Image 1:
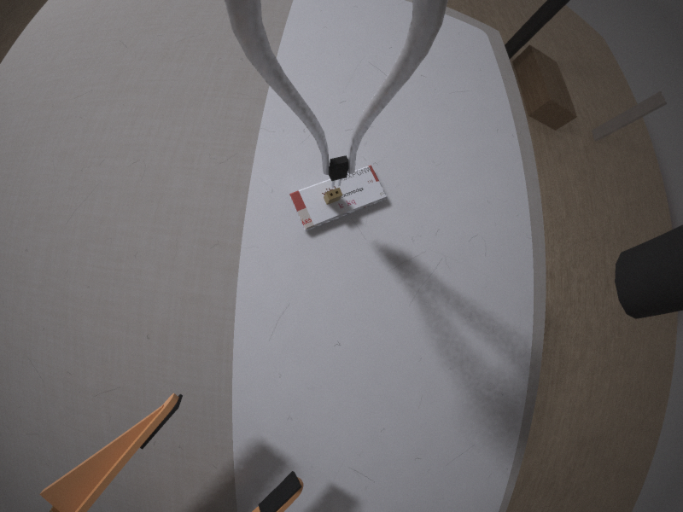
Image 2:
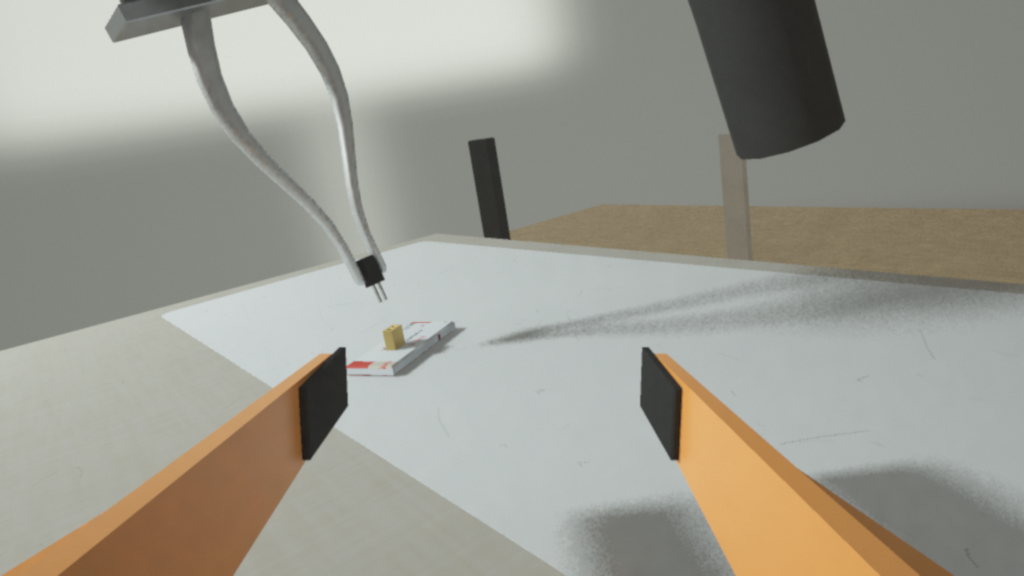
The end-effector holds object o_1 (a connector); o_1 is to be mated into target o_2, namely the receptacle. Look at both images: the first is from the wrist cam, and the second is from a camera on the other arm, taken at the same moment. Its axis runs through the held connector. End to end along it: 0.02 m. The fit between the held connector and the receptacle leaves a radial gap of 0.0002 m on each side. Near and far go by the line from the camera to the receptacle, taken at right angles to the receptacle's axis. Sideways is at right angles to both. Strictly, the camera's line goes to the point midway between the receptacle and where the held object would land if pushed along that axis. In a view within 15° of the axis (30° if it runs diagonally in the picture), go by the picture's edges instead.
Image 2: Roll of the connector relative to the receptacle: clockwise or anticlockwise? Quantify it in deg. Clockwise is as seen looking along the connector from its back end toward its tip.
Hard to tell from this view: probably between 33 degrees clockwise and 2 degrees clockwise. A closer look or another angle would help.
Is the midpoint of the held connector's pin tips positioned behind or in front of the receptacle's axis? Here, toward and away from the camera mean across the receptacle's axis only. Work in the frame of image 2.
In front
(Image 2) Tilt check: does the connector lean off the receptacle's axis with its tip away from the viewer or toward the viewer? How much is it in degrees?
Toward, 11 degrees
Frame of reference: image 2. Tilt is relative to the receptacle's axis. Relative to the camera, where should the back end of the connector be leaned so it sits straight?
Toward the camera
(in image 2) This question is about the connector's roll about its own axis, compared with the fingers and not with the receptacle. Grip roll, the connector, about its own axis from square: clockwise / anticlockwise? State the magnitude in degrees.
Can't tell exactly from this view: probably between 5 degrees clockwise and 27 degrees anticlockwise. I'd look again from closer, or from another side.
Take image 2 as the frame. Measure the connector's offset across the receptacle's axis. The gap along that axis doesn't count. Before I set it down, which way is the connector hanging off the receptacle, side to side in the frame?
Left
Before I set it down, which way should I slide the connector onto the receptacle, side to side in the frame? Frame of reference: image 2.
Right
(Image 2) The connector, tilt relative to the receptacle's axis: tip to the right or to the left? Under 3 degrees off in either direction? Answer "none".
Right
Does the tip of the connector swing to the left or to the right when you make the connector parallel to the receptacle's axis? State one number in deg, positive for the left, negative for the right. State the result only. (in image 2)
12
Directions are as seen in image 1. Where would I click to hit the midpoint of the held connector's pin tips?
(335, 186)
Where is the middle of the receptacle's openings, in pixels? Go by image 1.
(334, 193)
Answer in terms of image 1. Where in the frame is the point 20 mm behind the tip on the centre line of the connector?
(340, 160)
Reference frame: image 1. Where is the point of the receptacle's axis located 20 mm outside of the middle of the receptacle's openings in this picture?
(342, 179)
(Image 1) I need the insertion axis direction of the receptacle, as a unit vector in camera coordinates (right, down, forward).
[-0.20, 0.14, 0.97]
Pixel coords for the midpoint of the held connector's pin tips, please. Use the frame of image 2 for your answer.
(383, 301)
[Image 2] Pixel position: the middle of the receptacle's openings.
(392, 327)
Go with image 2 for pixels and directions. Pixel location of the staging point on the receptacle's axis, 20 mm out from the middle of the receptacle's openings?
(382, 283)
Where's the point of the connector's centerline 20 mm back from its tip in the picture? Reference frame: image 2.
(363, 257)
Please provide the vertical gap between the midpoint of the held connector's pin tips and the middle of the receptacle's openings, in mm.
13 mm
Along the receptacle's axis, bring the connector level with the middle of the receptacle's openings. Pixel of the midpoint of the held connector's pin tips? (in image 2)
(389, 329)
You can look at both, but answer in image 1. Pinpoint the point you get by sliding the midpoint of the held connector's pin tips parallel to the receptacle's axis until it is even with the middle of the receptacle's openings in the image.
(331, 194)
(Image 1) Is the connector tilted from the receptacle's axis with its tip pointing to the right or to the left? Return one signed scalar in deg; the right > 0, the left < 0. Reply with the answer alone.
12
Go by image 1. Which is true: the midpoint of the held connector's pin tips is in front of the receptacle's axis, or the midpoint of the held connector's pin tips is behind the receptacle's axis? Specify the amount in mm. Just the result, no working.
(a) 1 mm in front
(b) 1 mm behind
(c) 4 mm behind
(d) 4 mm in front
a
